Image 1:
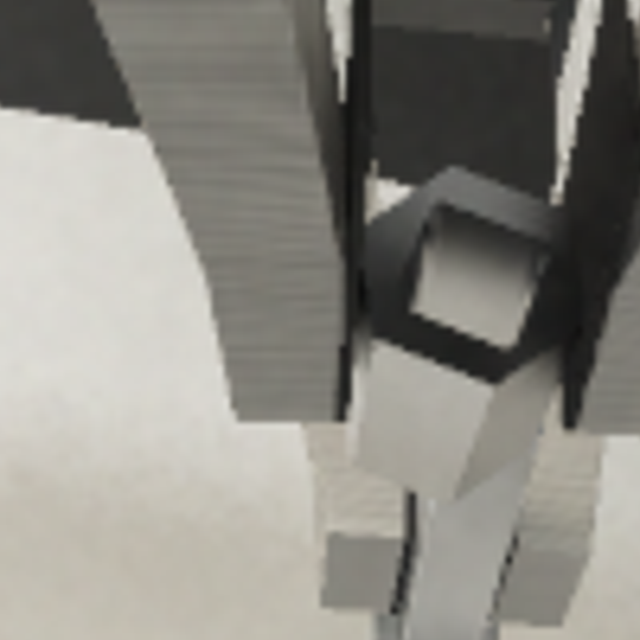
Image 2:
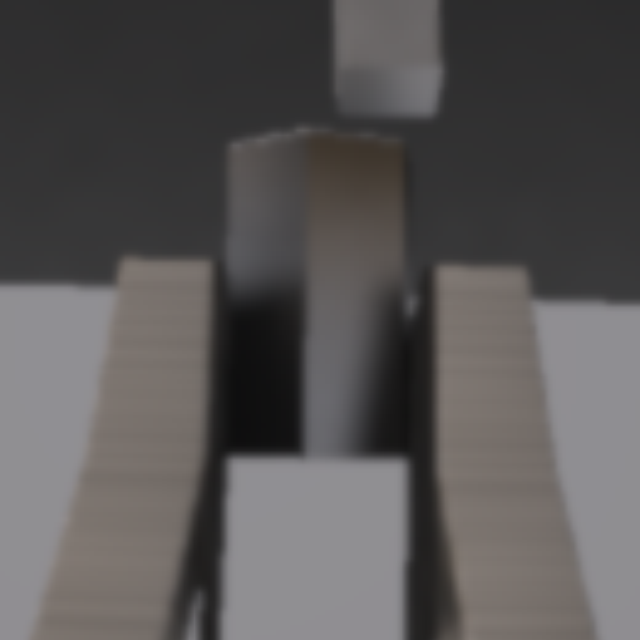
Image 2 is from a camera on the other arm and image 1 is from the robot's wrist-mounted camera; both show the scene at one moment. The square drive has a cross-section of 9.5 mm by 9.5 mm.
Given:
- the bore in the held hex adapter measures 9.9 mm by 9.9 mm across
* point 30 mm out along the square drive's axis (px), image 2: [396, 395]
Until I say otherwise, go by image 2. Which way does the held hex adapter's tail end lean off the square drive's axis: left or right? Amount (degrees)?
left, 0.9 degrees
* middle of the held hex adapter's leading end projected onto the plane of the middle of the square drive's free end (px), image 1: [428, 432]
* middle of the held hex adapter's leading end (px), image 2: [322, 152]
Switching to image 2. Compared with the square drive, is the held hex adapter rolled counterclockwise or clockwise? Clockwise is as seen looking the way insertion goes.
clockwise
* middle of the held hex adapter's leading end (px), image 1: [433, 409]
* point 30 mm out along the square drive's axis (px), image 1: [540, 183]
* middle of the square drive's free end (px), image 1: [492, 390]
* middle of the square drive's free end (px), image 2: [388, 91]
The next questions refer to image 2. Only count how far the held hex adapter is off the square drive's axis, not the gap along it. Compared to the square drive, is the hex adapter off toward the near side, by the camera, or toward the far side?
Toward the far side, 5.0 mm.
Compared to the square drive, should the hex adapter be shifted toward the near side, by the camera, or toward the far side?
Toward the near side, 5.0 mm.
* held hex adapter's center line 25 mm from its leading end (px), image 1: [465, 298]
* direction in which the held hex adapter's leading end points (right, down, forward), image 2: [0.02, -1.00, 0.09]
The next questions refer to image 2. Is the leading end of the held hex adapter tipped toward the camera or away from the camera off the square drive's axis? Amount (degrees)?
toward, 13.7 degrees
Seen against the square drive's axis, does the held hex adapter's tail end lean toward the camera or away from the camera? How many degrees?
away, 13.7 degrees
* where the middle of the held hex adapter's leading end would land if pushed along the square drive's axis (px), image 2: [322, 117]
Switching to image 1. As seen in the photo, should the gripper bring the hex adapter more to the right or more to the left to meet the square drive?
It should bring it more to the right.
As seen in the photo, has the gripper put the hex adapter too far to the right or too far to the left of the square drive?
It has put it too far to the left.
